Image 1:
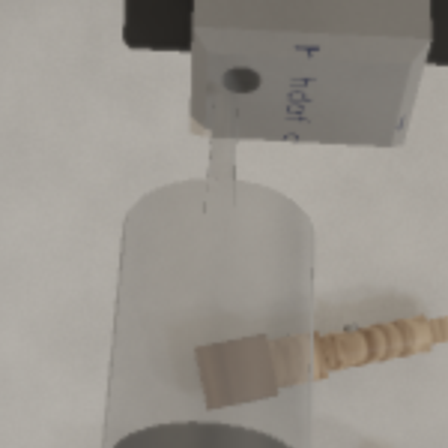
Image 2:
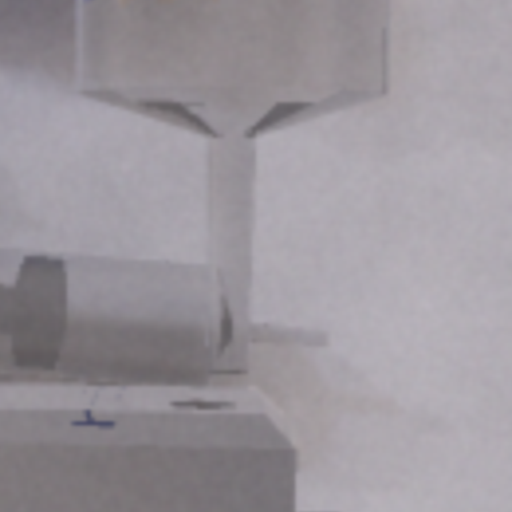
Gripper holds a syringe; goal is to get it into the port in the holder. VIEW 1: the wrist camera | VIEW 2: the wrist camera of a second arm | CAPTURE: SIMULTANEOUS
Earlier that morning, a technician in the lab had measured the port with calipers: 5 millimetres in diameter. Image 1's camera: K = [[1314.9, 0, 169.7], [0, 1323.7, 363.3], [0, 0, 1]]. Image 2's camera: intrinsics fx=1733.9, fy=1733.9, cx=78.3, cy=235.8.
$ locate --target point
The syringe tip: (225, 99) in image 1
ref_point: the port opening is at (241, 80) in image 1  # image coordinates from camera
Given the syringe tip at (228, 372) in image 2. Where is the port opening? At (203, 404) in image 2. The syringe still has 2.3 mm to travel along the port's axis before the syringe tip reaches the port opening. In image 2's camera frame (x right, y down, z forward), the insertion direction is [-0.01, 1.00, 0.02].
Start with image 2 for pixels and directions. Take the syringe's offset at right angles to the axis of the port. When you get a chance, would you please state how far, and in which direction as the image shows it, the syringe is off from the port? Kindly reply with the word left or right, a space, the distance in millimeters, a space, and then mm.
right 2 mm

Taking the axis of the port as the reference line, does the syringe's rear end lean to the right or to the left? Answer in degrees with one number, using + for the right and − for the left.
0

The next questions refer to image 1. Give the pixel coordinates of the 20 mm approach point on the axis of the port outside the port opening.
(234, 215)

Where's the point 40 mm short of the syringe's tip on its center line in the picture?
(209, 388)

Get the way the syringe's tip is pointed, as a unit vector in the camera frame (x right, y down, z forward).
[0.06, -0.88, 0.47]

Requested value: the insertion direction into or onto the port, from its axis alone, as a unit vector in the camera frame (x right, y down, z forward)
[0.06, -0.88, 0.46]

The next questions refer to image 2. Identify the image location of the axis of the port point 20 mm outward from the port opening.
(206, 127)

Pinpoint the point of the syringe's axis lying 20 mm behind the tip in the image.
(231, 96)

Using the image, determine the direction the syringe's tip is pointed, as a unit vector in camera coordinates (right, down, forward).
[-0.01, 1.00, 0.03]

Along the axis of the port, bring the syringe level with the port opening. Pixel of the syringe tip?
(227, 403)

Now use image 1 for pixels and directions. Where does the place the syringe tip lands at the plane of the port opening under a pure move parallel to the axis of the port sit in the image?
(226, 85)
